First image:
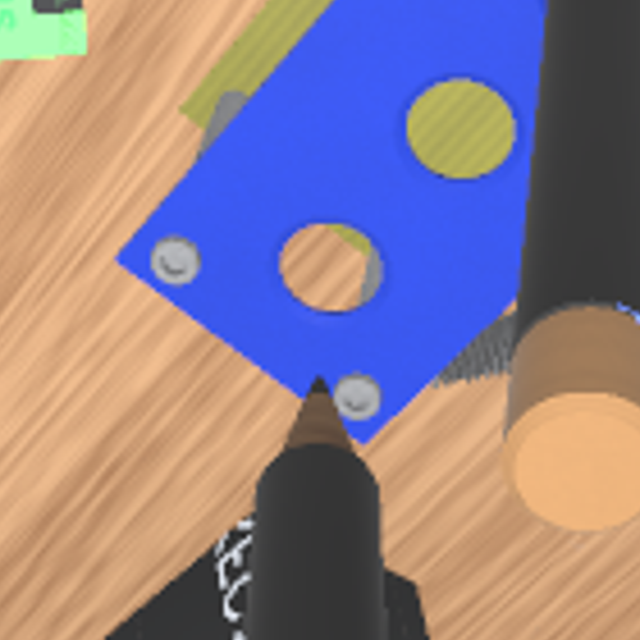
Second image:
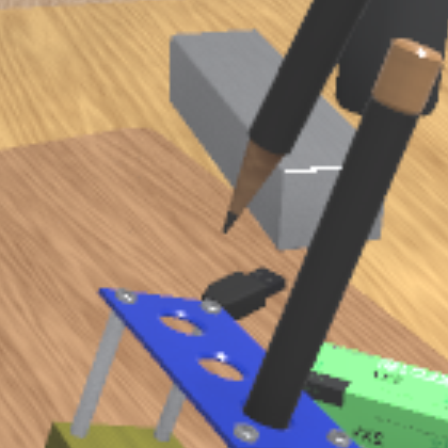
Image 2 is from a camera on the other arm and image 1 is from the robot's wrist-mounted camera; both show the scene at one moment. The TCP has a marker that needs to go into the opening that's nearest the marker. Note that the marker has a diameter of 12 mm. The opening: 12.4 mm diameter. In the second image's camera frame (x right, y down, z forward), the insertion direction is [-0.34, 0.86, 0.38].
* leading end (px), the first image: x=319, y=381
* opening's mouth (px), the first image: x=329, y=273
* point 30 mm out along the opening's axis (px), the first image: x=295, y=407
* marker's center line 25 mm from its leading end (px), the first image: x=317, y=486
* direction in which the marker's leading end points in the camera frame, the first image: [0.01, -0.48, 0.88]
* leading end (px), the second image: x=224, y=232
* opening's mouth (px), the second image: x=182, y=322
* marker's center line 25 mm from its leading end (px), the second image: x=264, y=151
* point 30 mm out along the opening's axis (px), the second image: x=219, y=222
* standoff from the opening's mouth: 28.8 mm
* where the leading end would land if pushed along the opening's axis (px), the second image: x=187, y=328
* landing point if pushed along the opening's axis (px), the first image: x=350, y=253

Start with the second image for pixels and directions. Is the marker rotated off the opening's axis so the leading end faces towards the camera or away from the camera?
away

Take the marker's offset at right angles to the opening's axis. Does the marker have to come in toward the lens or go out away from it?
out

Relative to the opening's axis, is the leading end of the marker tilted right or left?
left

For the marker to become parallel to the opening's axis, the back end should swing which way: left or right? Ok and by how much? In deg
5° left

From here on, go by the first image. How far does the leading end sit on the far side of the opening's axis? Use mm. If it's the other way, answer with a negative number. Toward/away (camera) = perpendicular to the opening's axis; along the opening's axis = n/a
-3.2

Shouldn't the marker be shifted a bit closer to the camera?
No
